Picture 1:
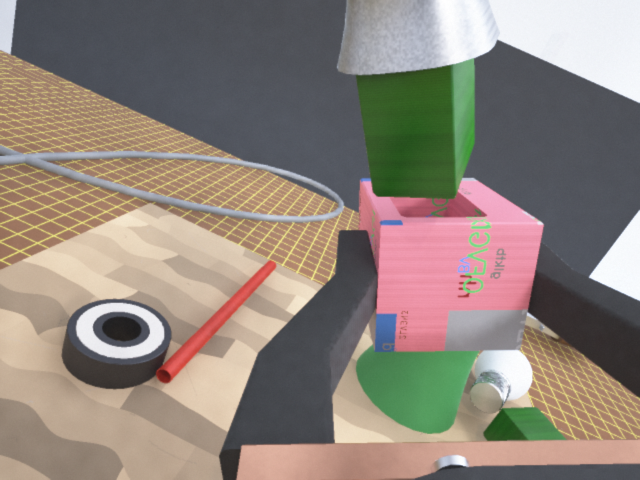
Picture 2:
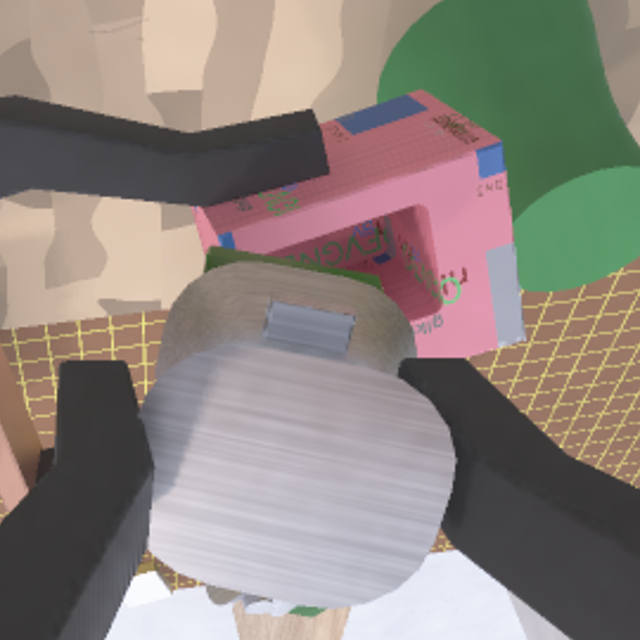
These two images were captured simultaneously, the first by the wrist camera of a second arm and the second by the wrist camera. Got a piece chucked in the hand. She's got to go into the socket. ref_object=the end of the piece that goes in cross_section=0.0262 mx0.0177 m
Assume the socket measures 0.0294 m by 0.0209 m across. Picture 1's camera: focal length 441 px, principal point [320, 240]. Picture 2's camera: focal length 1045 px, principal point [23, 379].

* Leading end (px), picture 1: [426, 171]
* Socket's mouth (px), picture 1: [430, 200]
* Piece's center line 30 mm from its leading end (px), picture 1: [417, 31]
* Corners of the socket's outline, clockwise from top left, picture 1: [383, 187], [452, 187], [489, 217], [402, 217]
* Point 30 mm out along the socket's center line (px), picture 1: [441, 82]
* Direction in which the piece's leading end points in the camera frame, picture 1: [0.19, 0.82, 0.53]
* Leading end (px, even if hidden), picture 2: [280, 311]
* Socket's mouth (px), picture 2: [349, 285]
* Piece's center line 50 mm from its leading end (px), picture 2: [282, 445]
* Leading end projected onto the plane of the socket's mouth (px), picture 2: [264, 283]
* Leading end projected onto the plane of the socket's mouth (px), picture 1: [422, 216]
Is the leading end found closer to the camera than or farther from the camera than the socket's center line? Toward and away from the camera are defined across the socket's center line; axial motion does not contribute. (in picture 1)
Closer
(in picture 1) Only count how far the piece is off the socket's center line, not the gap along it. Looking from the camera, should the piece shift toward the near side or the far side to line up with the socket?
Far side
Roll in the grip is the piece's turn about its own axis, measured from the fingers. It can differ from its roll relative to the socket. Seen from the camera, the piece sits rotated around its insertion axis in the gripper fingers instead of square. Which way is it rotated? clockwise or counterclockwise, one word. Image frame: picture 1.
clockwise
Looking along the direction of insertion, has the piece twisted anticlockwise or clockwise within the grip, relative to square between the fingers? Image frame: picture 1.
clockwise
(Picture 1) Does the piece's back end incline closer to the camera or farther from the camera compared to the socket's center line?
Closer
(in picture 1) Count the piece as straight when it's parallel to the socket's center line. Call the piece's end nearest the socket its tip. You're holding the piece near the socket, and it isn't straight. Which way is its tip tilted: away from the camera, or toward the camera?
away
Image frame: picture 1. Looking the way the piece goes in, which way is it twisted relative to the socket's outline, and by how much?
Clockwise, 26°
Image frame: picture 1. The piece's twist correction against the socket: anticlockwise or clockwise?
The twist correction is anticlockwise.
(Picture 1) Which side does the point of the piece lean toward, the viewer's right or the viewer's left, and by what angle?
The viewer's right, 8°
